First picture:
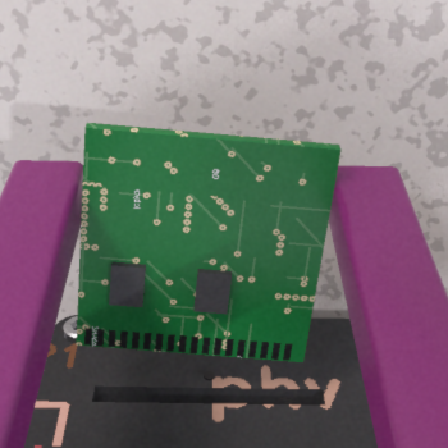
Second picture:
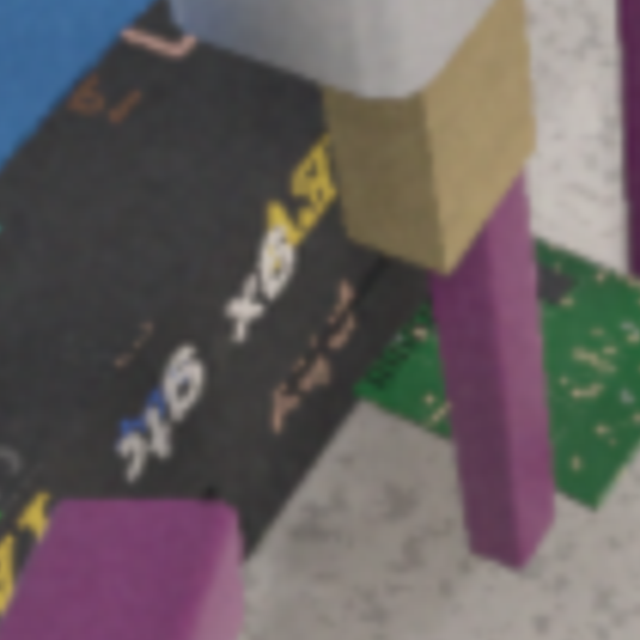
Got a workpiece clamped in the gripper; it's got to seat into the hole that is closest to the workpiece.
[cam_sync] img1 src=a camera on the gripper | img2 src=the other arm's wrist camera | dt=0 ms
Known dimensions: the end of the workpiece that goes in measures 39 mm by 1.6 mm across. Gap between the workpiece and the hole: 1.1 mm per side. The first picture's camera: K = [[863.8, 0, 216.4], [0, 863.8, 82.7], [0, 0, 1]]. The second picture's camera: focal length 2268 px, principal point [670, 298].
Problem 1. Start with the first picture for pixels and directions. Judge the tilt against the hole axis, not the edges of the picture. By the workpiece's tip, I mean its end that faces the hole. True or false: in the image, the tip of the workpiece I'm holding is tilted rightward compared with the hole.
False
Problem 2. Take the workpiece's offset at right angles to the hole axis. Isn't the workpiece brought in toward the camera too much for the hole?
Yes
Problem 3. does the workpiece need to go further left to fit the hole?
no
